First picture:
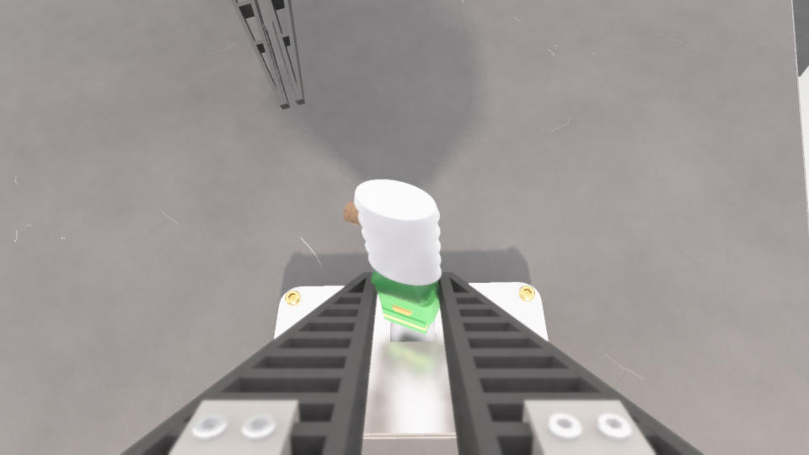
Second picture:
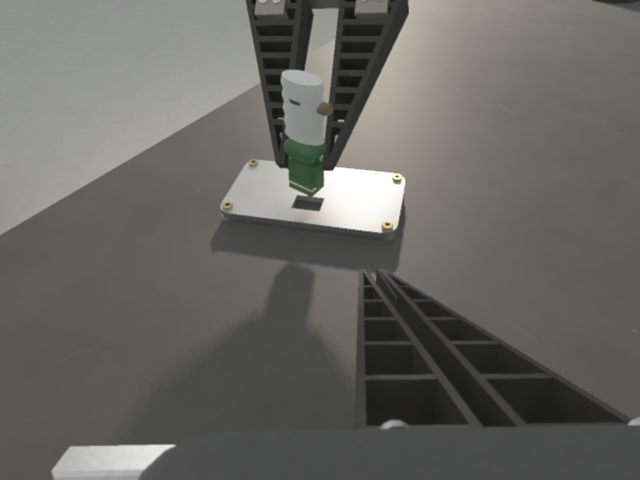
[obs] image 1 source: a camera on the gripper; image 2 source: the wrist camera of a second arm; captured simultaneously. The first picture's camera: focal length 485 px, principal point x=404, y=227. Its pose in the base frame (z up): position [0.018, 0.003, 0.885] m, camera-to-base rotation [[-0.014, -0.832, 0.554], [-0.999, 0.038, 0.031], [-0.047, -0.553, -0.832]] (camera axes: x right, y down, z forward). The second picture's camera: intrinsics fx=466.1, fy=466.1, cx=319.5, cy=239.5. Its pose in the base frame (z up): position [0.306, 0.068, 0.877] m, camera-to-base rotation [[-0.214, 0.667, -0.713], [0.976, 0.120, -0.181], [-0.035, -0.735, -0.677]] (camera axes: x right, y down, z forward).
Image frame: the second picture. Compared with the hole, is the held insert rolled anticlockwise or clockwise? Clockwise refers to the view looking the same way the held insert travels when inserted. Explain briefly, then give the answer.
Across its tip, its midline runs from x=296, y=182 to x=317, y=192
Matched to the hole, that would run from x=293, y=185 to x=320, y=188
So it's rolled about 23° clockwise
Answer: clockwise

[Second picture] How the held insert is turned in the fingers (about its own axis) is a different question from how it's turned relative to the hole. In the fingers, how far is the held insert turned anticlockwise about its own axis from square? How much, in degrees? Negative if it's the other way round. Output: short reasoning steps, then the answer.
Across its tip, its midline runs from x=296, y=182 to x=317, y=192
Square in the fingers, that would run from x=293, y=185 to x=320, y=188
So it's rolled about 23° clockwise
Answer: -23

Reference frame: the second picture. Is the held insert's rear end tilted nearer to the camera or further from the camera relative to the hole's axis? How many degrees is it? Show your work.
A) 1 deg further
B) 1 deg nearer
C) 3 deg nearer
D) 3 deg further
If it were straight, the held insert would be seen about 54° from end-on
It's seen about 51° from end-on
Its rear end leans 54 - 51 = 3° nearer to the camera, so its tip points further from the camera
Answer: C

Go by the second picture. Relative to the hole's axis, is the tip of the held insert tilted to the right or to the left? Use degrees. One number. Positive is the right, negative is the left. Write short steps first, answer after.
Tip at x=307, y=187
50 mm back along its center line: x=303, y=110
If it were straight, that would be at x=301, y=108
The difference has a component of 1.5 px to the right
At about 1.95 px/mm, that's 1.5 / 1.95 = 0.8 mm
Its rear end leans asin(0.8 / 50) = 1° that way, so its tip points to the left
Answer: -1
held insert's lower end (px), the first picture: x=411, y=313
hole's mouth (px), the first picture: x=412, y=325
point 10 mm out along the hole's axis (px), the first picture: x=411, y=315
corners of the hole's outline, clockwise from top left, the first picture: x=390, y=310, x=434, y=309, x=435, y=341, x=389, y=342
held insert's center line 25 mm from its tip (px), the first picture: x=406, y=280
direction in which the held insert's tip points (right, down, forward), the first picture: [0.08, 0.59, 0.80]
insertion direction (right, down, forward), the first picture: [0.05, 0.55, 0.83]
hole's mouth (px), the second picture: x=308, y=203
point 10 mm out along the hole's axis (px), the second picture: x=307, y=189
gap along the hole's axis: 11.9 mm
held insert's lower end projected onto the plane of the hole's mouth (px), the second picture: x=308, y=203
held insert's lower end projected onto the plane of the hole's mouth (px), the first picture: x=412, y=325
